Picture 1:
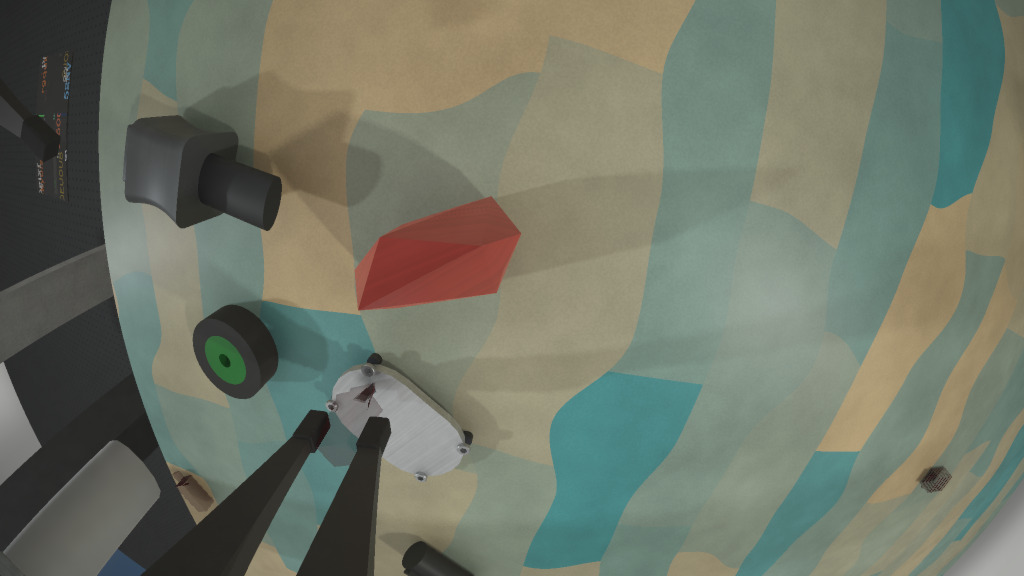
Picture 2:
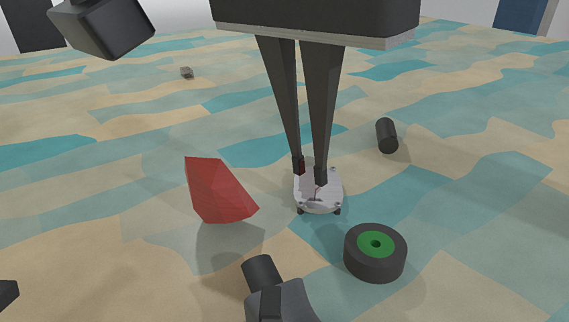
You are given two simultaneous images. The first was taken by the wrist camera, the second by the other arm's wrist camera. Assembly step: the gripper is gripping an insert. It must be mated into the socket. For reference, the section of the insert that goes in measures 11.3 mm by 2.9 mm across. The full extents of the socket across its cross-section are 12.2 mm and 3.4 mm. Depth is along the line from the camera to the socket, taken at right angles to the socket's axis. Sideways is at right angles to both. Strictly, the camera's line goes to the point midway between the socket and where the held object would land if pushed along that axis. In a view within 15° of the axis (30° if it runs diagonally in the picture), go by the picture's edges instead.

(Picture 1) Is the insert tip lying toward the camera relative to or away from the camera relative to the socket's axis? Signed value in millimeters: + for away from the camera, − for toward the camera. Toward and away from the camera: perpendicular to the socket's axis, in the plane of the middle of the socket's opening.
-4.6

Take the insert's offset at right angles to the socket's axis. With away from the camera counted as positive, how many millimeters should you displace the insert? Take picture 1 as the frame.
4.6 mm

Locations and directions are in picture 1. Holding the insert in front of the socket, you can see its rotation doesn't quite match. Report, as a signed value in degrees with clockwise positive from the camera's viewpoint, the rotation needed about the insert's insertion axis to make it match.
-26.3 degrees

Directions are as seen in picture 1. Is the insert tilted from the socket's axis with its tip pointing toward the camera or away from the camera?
Toward

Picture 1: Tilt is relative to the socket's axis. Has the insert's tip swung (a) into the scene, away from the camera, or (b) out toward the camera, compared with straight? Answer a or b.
b

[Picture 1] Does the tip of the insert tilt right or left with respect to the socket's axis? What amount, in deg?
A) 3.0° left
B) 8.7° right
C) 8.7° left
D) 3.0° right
C

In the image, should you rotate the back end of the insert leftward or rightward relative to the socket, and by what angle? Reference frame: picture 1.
Leftward, 8.7°
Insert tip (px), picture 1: (364, 387)
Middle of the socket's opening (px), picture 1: (366, 394)
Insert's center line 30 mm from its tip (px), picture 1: (341, 450)
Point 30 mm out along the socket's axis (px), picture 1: (335, 445)
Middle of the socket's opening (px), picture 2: (314, 199)
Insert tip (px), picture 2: (308, 199)
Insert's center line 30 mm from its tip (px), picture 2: (311, 162)
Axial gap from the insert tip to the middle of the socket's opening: 2.5 mm
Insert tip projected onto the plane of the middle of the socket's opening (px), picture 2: (308, 201)
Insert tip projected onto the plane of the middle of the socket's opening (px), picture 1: (367, 384)
